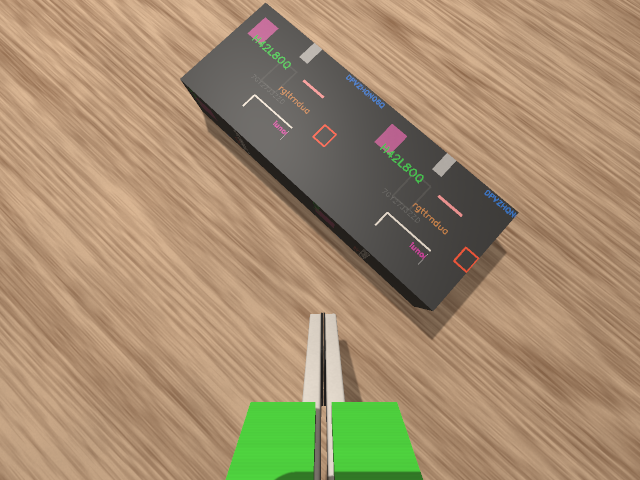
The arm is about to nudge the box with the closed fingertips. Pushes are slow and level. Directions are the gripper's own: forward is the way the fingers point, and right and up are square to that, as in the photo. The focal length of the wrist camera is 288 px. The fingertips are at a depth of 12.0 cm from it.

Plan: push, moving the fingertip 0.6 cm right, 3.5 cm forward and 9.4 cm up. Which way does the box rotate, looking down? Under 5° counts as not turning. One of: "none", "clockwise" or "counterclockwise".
none

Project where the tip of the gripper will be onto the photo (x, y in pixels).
(335, 114)

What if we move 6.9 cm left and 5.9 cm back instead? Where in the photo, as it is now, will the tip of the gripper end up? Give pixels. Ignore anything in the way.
(8, 479)
